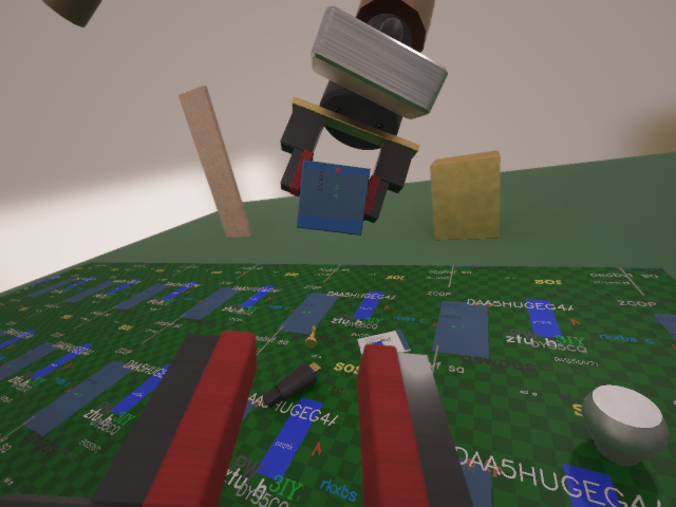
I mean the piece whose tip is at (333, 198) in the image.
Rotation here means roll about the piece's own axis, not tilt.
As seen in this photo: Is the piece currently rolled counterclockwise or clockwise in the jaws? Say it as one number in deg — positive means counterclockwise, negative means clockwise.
+13
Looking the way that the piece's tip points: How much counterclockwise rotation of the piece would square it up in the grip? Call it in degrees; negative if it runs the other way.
+13
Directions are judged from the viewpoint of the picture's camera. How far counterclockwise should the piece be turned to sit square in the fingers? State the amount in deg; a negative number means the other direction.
-13
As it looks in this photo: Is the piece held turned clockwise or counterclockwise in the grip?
Counterclockwise
